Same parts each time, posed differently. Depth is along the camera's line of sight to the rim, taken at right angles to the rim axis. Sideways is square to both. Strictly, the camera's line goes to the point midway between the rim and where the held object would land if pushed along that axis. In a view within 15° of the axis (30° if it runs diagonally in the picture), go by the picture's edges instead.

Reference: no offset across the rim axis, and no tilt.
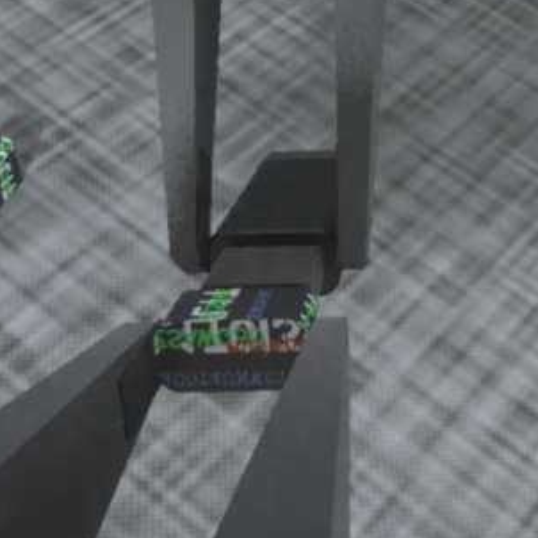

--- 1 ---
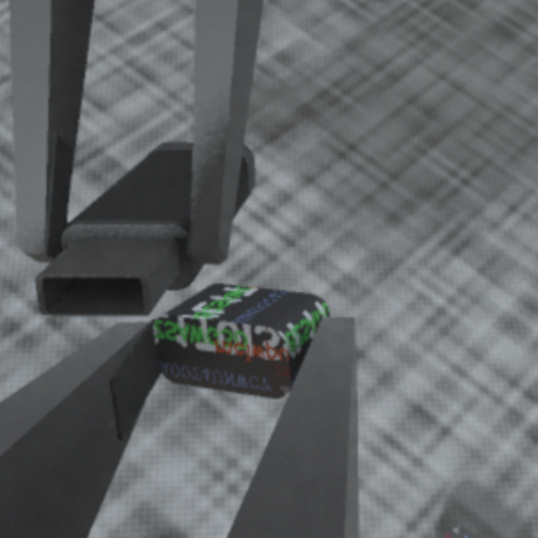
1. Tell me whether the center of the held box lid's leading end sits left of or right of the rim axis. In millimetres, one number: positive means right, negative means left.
31
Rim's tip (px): (93, 295)
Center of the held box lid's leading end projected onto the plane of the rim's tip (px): (272, 310)
